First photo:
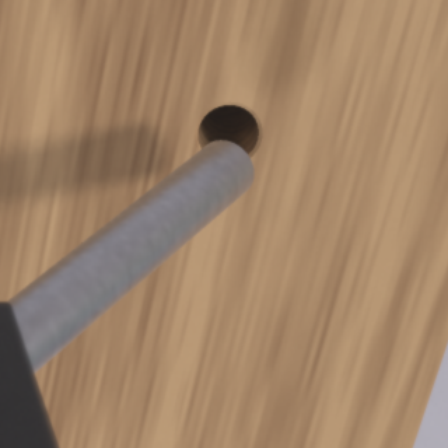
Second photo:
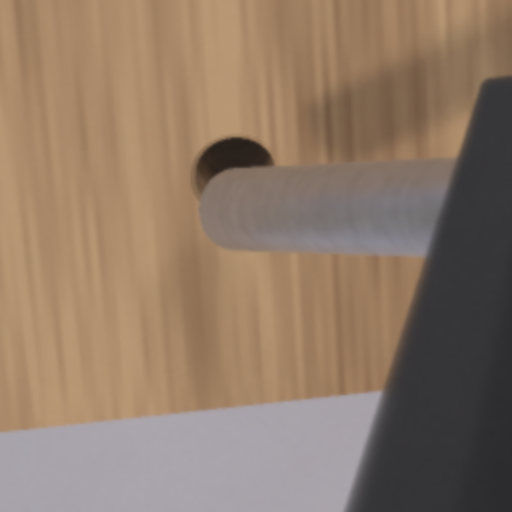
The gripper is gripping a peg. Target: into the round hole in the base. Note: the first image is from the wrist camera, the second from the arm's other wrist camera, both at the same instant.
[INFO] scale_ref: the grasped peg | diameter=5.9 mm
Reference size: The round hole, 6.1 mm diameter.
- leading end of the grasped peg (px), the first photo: [225, 168]
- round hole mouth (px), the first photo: [228, 134]
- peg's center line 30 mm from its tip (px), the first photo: [46, 315]
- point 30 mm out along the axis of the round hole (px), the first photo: [227, 211]
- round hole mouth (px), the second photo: [236, 176]
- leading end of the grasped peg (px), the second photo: [238, 209]
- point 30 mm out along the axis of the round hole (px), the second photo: [250, 338]
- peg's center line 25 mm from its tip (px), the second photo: [417, 207]
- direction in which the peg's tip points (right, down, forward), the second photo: [-0.62, 0.06, 0.78]
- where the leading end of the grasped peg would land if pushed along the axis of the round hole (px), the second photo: [234, 162]
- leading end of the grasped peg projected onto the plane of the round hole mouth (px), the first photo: [226, 145]
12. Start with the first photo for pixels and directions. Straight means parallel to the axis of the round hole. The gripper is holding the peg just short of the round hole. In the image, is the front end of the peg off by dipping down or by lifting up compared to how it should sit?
up
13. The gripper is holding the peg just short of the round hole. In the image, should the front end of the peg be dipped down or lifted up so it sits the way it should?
down
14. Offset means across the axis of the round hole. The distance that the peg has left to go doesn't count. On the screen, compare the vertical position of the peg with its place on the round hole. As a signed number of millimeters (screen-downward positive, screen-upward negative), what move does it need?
-1.1 mm
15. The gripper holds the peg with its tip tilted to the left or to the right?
The tip is tilted to the right.
